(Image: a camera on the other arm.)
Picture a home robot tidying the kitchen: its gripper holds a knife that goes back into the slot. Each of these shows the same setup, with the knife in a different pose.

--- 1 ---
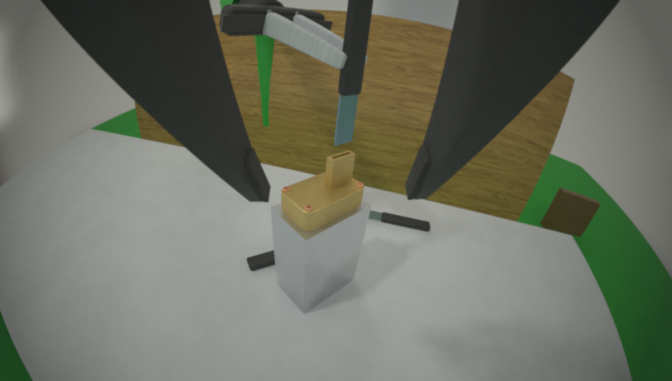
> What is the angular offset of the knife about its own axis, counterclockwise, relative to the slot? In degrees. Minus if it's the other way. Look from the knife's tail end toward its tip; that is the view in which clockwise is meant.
0

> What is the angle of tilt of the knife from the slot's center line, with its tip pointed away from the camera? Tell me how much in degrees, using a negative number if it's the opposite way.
0
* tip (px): [343, 143]
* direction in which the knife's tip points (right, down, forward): [-0.10, 0.83, 0.55]

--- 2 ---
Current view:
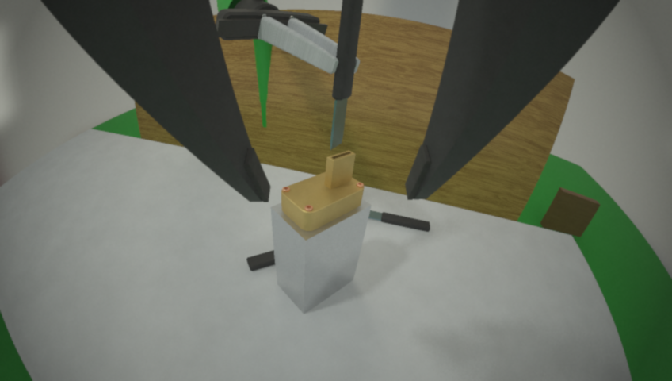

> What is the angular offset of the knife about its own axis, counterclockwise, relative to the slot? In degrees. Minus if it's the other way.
19

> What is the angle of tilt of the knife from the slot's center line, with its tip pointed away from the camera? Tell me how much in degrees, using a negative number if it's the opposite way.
0
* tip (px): [336, 146]
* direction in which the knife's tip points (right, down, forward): [-0.10, 0.83, 0.55]

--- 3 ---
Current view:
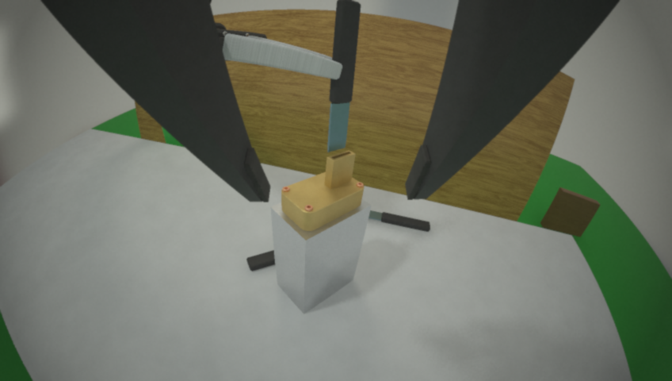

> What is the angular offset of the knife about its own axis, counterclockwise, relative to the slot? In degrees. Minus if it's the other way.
-2

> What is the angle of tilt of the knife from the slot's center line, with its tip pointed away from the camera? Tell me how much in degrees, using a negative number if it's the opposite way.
-2
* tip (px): [336, 149]
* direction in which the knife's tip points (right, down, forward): [-0.08, 0.85, 0.52]

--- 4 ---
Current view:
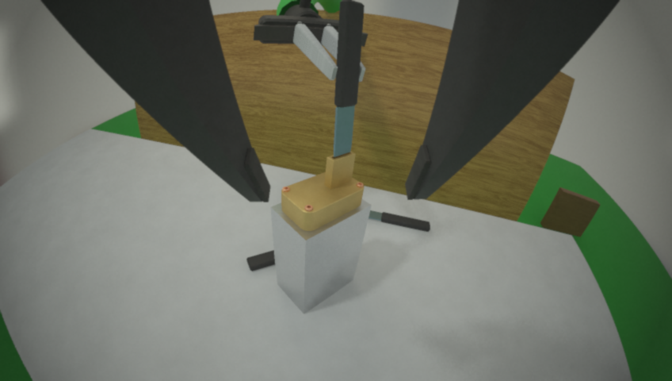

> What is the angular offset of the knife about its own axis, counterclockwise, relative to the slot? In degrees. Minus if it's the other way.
0

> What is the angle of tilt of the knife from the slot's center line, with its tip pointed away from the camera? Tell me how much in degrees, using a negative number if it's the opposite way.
-3
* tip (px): [342, 154]
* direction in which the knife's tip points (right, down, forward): [-0.05, 0.86, 0.51]

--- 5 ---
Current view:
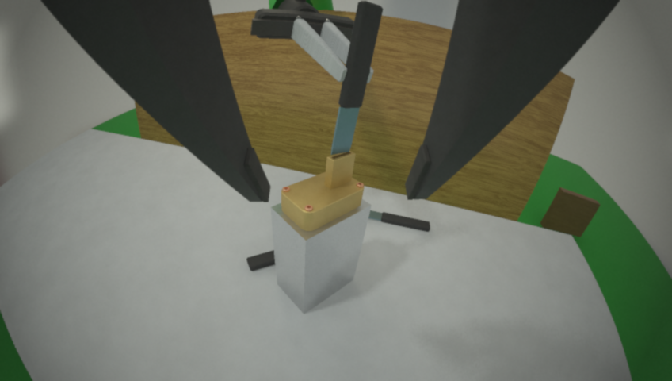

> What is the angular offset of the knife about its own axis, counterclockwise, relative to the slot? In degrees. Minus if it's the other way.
-7

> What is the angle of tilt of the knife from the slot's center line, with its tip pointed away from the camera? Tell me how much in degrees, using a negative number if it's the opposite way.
1
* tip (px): [340, 153]
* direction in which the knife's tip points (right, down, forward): [-0.17, 0.81, 0.56]

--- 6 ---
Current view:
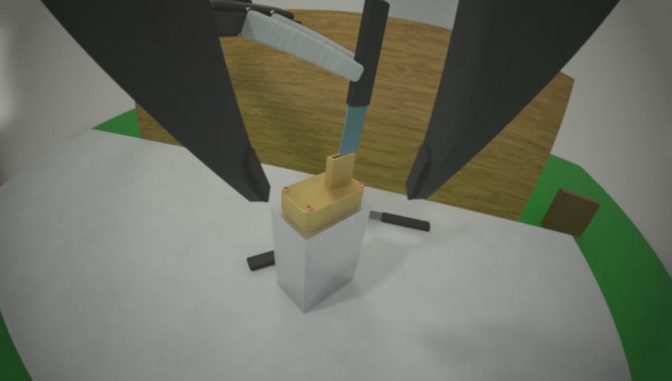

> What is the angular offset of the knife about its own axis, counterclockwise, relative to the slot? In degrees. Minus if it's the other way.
-4

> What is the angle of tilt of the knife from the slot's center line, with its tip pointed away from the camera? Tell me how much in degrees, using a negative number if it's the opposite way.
0
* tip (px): [348, 153]
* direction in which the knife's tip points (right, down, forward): [-0.16, 0.82, 0.55]

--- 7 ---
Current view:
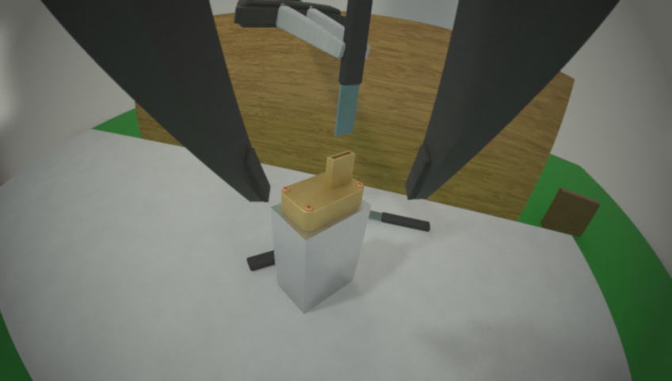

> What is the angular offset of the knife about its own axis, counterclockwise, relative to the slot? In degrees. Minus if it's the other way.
0

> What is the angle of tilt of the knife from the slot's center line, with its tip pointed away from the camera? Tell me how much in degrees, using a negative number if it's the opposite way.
0
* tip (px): [343, 134]
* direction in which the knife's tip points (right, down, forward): [-0.10, 0.83, 0.55]

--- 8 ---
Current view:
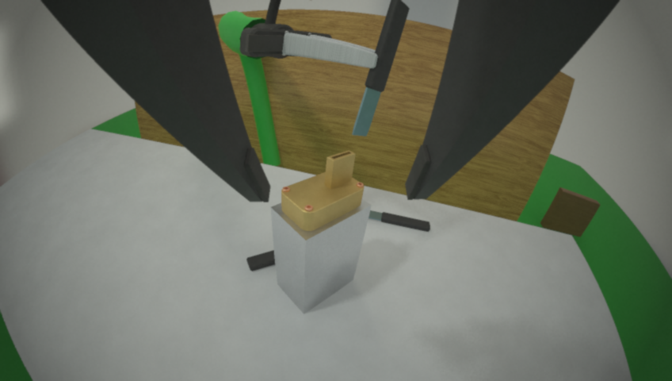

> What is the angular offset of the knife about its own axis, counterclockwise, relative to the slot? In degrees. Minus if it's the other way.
0

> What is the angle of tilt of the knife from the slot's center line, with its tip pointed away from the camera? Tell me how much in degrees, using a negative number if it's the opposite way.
-11
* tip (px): [359, 135]
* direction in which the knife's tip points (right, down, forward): [-0.27, 0.88, 0.39]
